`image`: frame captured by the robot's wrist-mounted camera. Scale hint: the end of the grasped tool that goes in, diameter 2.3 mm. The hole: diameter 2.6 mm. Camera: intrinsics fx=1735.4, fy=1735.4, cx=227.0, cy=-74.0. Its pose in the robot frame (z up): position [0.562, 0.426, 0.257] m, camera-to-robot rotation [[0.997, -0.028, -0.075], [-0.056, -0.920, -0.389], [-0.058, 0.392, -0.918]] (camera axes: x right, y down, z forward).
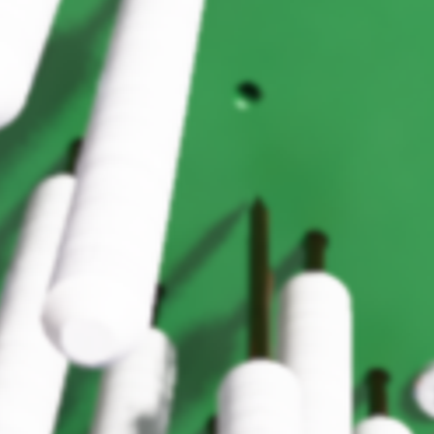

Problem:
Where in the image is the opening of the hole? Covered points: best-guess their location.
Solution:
(247, 94)
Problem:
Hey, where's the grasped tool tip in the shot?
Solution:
(258, 196)
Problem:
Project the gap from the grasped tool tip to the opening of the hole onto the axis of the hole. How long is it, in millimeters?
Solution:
1.0 mm
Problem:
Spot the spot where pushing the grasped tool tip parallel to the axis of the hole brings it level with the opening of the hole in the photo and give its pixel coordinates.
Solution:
(258, 191)
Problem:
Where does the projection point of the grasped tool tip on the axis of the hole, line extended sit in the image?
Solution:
(247, 99)
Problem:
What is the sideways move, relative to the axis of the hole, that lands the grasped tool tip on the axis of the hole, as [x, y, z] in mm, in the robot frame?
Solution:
[-0.6, 11.6, 0.0]
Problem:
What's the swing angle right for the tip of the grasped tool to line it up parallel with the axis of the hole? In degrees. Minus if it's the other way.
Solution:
+3
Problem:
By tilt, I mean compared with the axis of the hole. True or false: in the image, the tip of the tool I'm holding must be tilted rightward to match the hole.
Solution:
True
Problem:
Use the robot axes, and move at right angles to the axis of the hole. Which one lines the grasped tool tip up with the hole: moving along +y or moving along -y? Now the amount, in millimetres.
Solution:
11.6 mm +y
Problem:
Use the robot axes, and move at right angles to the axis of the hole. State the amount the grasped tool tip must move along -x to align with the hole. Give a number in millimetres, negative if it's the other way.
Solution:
+0.6
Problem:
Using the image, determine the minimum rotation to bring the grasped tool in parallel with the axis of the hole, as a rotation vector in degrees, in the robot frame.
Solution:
[0, -3, 0]
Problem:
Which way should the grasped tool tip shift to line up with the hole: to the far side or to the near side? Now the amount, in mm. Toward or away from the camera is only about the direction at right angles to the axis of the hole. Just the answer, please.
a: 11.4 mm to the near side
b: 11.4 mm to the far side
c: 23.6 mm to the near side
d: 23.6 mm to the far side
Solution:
a
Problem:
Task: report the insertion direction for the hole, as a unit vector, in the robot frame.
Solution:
[0.00, 0.00, -1.00]
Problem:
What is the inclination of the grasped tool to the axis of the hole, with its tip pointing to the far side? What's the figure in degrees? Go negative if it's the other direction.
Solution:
+1
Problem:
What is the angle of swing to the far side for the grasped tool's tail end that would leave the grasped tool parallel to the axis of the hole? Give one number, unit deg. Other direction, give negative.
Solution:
+1
